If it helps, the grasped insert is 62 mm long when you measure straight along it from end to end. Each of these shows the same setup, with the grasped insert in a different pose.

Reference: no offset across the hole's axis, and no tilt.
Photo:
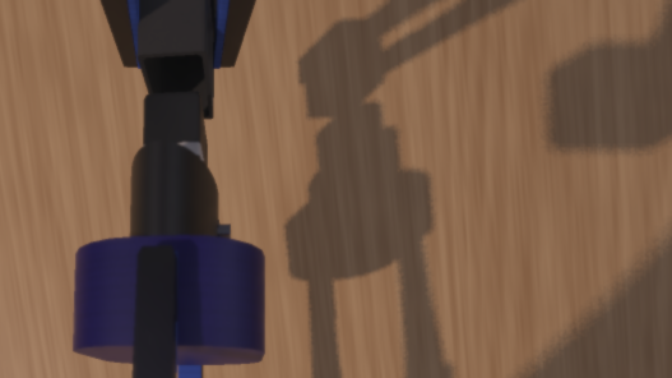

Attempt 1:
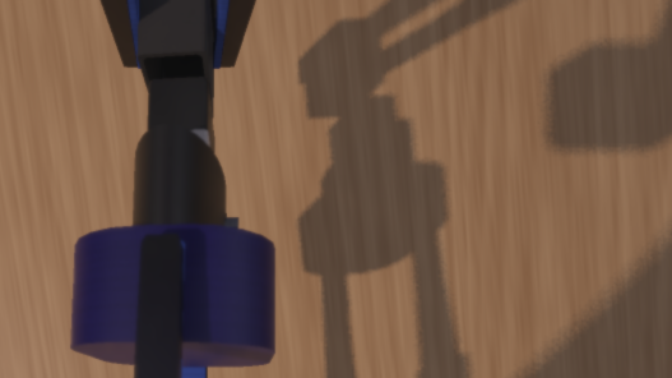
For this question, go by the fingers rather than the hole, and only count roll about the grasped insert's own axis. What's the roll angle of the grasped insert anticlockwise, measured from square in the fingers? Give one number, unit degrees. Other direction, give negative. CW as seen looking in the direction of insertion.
0

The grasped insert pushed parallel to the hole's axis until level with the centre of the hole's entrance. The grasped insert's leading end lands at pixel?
(185, 75)

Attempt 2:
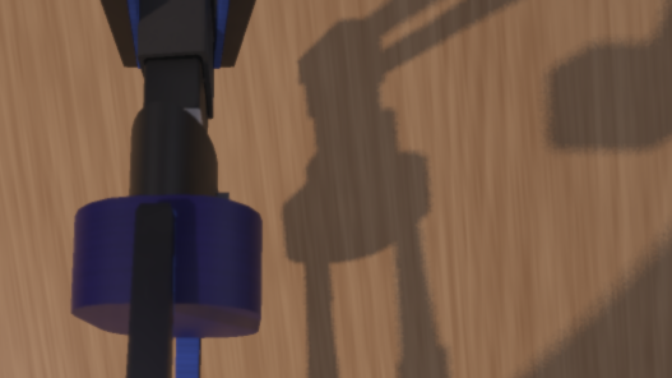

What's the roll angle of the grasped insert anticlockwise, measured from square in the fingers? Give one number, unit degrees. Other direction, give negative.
0

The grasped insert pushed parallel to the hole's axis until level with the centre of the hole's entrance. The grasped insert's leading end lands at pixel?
(179, 90)

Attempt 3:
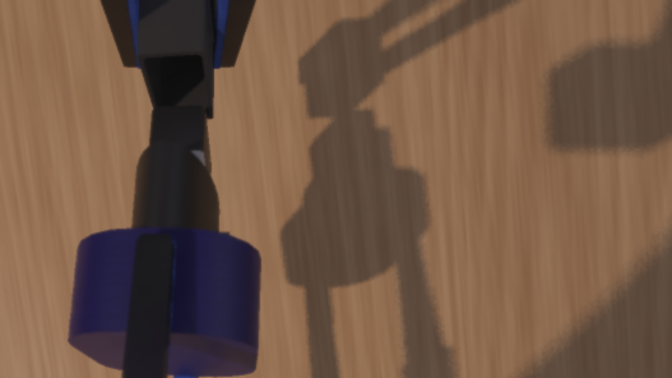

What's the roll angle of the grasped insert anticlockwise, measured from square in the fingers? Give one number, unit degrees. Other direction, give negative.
0

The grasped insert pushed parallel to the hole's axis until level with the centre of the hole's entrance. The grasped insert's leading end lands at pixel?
(184, 104)

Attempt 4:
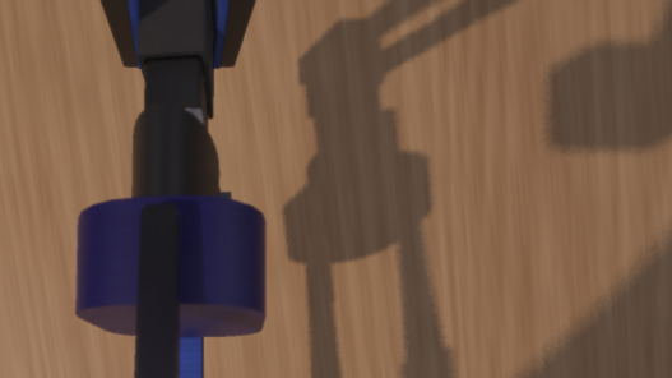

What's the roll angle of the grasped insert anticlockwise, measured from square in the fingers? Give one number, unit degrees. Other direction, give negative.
0

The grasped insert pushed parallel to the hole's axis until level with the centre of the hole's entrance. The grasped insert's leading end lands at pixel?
(179, 90)

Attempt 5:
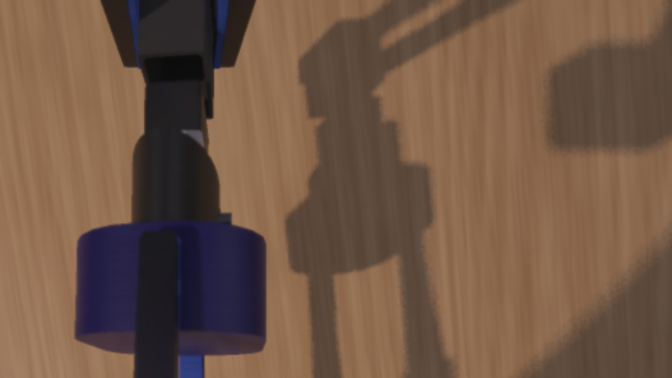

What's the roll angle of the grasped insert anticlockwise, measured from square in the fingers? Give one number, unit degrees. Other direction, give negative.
0

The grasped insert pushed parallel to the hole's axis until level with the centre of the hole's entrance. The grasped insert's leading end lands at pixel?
(179, 90)

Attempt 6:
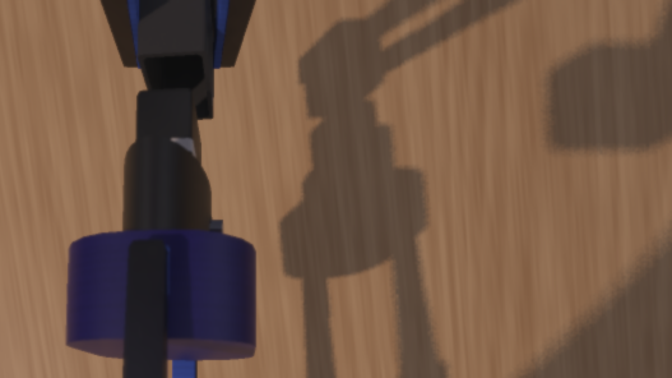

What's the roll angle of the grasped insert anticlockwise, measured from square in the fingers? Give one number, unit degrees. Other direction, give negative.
0

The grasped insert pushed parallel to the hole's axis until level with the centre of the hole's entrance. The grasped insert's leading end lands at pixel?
(172, 92)

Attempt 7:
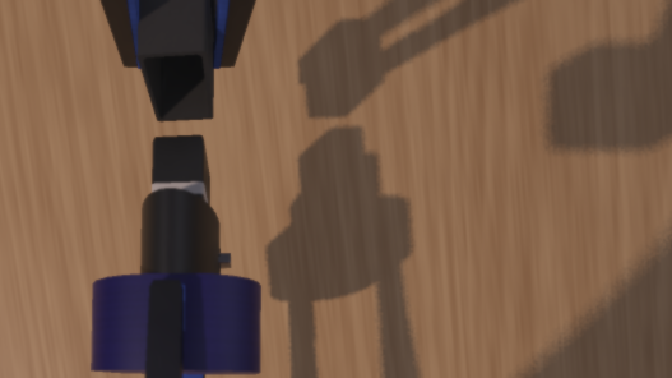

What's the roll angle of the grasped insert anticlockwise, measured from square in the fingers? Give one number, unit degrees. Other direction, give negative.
0

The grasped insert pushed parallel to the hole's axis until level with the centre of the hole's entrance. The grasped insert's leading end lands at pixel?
(184, 118)
